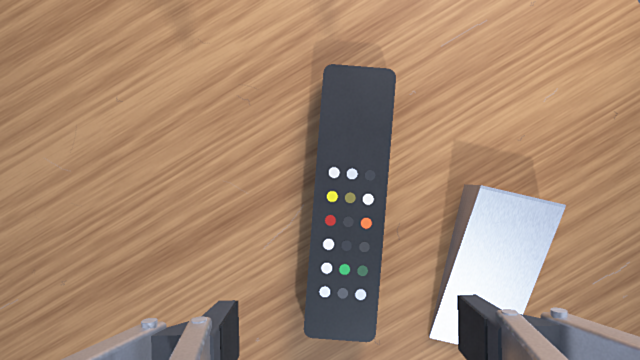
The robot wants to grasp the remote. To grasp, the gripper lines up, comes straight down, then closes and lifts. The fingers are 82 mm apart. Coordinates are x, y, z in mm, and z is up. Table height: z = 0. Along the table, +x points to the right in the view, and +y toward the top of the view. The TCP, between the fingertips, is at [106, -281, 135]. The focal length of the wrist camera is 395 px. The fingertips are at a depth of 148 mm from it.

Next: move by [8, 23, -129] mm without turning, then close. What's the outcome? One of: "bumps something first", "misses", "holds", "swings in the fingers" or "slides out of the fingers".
holds

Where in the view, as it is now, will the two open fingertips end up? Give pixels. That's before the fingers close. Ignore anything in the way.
[288, 223] and [404, 220]

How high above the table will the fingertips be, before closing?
6 mm

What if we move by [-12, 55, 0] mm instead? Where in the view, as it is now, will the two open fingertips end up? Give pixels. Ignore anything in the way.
[205, 181] and [424, 175]

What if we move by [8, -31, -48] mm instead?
[275, 351] and [440, 347]

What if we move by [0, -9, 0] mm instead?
[239, 351] and [457, 345]

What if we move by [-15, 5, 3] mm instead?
[196, 316] and [419, 310]

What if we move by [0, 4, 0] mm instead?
[239, 317] and [457, 311]

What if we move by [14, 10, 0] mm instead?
[276, 302] and [494, 296]

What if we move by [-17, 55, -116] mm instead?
[247, 178] and [370, 175]
